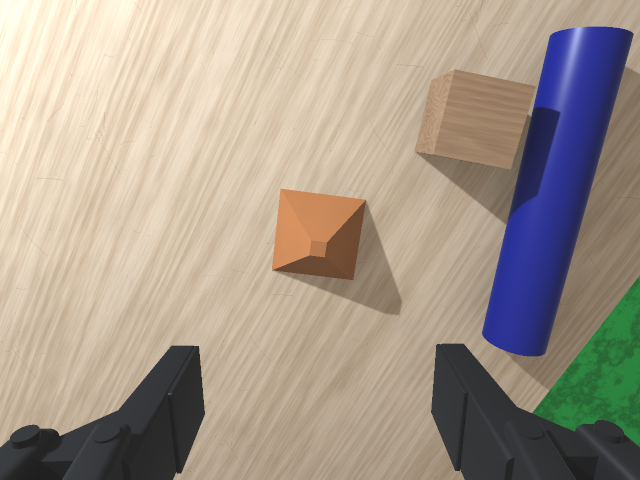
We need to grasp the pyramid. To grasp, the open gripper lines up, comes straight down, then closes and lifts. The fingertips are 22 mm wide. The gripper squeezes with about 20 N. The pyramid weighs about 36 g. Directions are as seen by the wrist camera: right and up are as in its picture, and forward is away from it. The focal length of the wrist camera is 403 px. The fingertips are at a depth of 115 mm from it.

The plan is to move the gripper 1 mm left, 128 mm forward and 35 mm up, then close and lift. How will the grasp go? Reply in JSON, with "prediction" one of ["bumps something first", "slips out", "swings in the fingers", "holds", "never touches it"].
{"prediction": "slips out"}

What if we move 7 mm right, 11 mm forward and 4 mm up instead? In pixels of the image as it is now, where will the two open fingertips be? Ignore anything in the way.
[235, 355] and [445, 353]

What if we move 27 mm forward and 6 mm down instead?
[224, 369] and [411, 368]
